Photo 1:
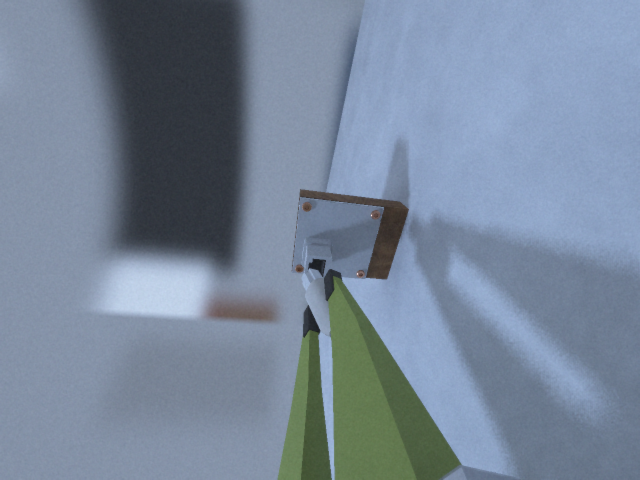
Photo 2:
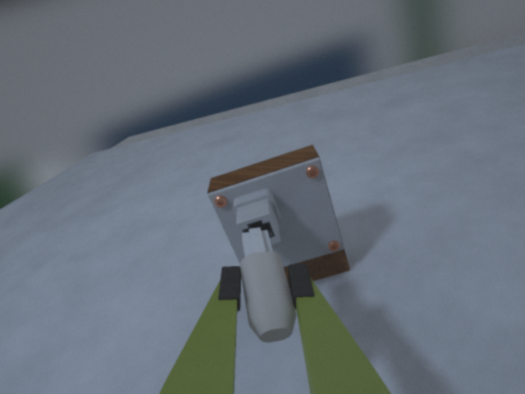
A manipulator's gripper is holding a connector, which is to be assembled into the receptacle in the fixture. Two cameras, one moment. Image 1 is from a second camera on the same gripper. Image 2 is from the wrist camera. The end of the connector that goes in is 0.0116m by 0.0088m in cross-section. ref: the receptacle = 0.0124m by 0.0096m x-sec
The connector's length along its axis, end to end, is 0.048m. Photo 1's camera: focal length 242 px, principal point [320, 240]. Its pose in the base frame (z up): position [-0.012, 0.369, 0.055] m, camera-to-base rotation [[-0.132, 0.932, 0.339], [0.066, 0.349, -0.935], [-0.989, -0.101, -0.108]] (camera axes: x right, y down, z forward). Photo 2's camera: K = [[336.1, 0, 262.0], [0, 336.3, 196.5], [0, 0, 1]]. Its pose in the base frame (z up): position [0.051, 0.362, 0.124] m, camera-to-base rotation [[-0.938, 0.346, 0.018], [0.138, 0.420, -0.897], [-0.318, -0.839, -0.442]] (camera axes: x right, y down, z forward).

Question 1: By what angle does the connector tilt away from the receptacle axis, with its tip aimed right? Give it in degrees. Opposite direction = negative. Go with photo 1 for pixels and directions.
-16.4
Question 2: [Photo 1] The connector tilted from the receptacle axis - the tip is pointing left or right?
Left
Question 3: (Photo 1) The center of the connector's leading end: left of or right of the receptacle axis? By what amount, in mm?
6 mm left
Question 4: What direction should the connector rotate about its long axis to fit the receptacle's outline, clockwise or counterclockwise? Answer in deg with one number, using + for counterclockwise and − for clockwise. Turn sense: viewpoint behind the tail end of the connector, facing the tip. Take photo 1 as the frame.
18.0
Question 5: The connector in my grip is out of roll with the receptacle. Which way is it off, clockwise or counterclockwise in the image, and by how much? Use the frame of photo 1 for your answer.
Clockwise, by 18.0°.
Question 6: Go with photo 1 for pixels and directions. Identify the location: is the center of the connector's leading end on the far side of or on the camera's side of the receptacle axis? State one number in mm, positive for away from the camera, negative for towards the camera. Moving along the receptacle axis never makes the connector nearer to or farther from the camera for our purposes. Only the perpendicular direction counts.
-1
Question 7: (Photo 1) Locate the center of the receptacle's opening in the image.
[318, 268]
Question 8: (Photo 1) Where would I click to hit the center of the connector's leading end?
[310, 276]
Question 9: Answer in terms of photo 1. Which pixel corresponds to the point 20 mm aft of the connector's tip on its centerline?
[320, 295]
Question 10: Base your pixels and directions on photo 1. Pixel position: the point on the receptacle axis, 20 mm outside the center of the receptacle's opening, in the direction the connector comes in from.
[319, 285]
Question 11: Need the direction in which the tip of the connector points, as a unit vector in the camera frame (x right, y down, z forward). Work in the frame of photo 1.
[-0.33, -0.41, 0.85]
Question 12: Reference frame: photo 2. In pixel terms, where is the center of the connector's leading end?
[254, 236]
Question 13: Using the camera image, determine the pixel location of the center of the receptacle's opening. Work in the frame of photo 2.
[258, 233]
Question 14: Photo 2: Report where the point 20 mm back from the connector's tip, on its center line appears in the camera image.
[262, 271]
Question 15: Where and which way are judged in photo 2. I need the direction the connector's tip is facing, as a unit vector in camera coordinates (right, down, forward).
[-0.18, -0.65, 0.74]
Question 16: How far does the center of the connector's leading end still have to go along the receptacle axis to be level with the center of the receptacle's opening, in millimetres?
10 mm
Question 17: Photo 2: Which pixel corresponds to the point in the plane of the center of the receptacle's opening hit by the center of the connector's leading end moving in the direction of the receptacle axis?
[254, 224]
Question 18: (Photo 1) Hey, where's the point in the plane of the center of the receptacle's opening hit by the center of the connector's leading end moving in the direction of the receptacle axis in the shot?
[309, 267]
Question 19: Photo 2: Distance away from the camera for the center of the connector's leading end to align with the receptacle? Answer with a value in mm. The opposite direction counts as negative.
5
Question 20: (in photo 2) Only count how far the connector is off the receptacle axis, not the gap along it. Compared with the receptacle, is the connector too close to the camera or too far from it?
Too close
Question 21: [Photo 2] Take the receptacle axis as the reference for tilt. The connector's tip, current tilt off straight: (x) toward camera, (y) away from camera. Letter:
x
